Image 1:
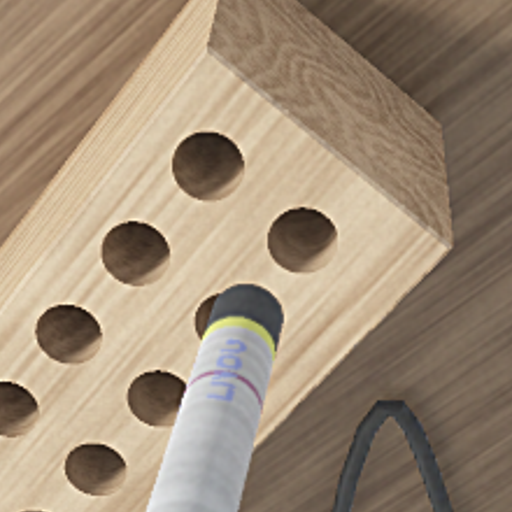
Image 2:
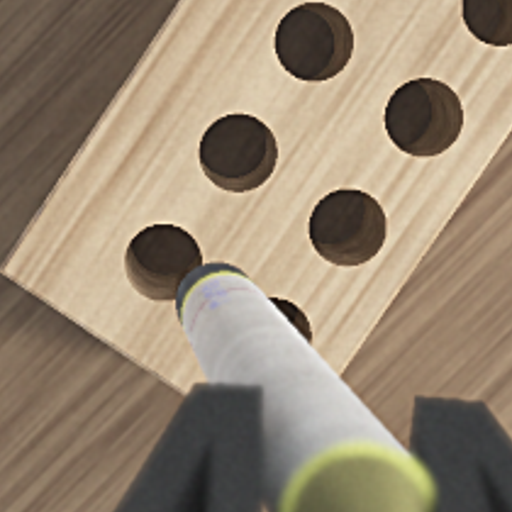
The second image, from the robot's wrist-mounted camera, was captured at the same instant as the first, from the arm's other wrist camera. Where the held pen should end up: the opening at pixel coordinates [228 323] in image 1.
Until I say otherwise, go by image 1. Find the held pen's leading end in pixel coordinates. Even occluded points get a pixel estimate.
(248, 313)
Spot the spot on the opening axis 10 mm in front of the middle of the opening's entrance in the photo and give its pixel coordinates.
(223, 353)
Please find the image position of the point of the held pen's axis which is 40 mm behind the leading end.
(204, 468)
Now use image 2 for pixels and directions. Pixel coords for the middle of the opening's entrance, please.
(238, 153)
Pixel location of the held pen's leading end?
(215, 301)
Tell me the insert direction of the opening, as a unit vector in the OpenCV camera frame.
[-0.01, -0.10, 0.99]
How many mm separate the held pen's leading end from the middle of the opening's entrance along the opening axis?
27.7 mm
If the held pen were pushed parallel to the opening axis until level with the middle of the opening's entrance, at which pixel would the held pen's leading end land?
(211, 272)
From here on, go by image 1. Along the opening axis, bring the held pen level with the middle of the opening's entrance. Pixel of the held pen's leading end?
(259, 228)
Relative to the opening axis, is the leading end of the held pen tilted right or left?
right
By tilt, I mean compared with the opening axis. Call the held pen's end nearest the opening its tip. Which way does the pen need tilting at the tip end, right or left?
Left
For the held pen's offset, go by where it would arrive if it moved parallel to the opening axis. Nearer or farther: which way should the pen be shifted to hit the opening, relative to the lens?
Farther
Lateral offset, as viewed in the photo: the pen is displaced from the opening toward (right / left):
Right
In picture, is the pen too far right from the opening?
Yes
